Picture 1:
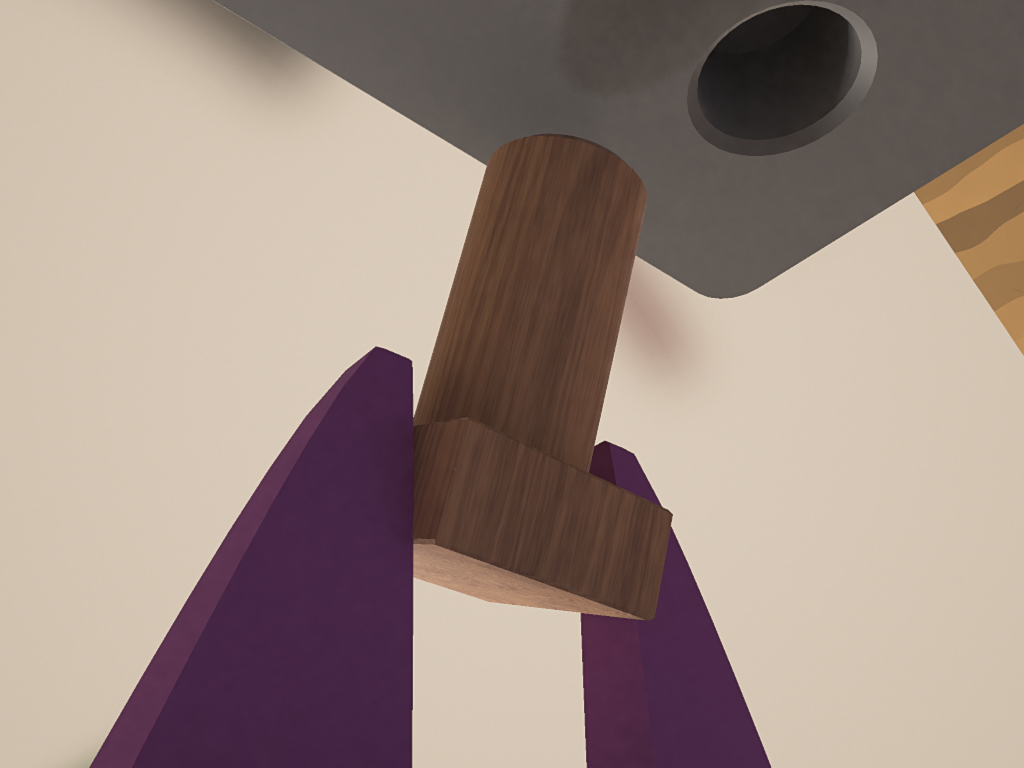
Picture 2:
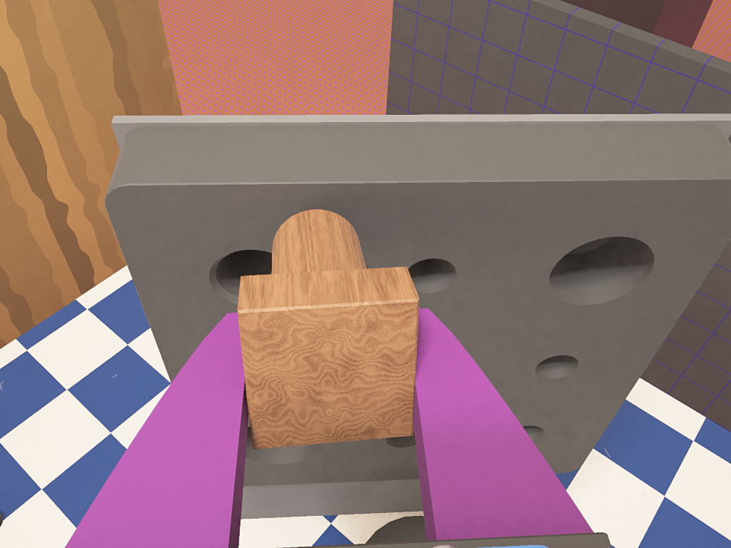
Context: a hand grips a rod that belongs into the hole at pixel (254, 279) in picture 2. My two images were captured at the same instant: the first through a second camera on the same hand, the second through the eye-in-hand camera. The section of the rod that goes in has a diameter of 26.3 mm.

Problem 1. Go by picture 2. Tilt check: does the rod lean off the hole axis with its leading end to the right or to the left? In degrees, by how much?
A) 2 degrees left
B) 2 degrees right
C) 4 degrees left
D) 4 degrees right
A
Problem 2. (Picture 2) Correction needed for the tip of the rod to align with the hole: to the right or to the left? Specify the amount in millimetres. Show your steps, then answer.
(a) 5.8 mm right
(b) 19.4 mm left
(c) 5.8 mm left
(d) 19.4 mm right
Leading end at (315, 247), hole at (254, 279)
Gap along the axis ≈ 12.2 mm
Pushed straight in, it lands at (315, 219)
Its miss has a component of 59.1 px to the right
Scale that way ≈ 3.05 px/mm
Offset = 59.1 / 3.05 = 19.4 mm
Answer: b
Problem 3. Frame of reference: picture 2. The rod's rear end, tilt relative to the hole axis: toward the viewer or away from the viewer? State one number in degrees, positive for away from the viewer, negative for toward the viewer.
-21
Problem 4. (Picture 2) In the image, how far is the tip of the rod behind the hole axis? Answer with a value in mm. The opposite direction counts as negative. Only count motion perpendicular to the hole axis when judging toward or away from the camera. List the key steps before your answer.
Picture 2: leading end at (315, 247), hole at (254, 279)
Picture 1: leading end at (568, 177), hole at (780, 85)
Let g be the gap along the axis, d the offset away from picture 2's camera, and s the offset to the right in picture 2
s ≈ 19.4 mm
In picture 2 it looks -11.3 mm out along the axis: 0.76 g + 0.65 d - 0.04 s = -11.3
In picture 1 it looks -34.6 mm across the axis (right is positive): 0.96 d - 0.28 s = -34.6
Solving: g = 12.1 mm, d = -30.4 mm
Answer: -30.4
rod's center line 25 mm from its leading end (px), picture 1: (533, 315)
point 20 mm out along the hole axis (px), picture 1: (808, 171)
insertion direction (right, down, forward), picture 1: [-0.05, -0.83, 0.55]
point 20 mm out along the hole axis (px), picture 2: (250, 326)
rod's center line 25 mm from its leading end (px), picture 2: (320, 287)
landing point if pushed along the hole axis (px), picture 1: (562, 126)
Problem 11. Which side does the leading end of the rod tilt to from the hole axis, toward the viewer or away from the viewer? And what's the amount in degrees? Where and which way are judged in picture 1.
8 degrees toward
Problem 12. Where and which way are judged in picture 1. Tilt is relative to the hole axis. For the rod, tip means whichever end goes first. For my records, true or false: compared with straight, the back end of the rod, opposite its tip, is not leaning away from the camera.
False
